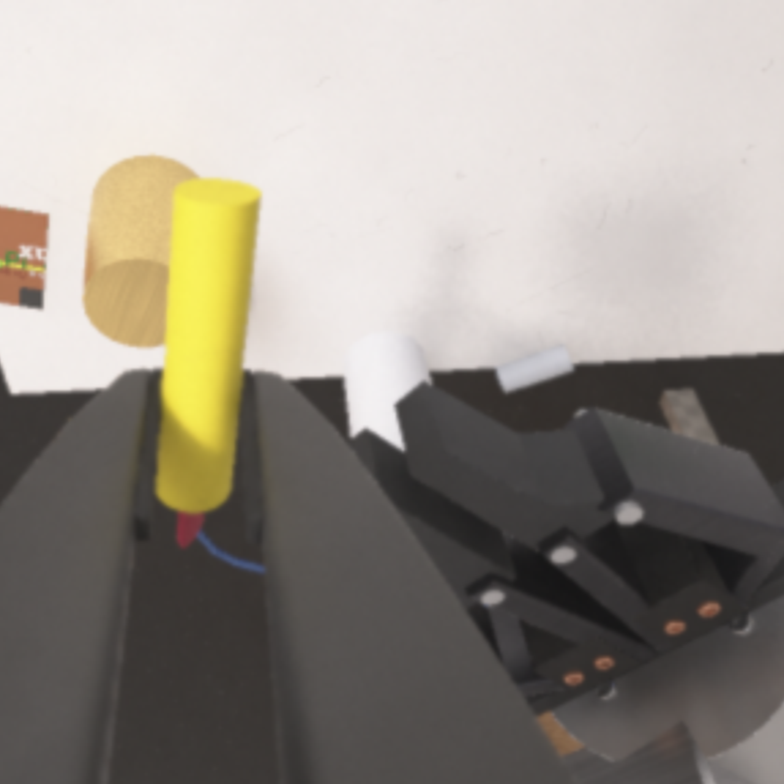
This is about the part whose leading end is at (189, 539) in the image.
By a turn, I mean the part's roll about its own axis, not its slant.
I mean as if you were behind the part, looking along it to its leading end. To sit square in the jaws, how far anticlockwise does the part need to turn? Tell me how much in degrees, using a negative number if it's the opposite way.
28.3
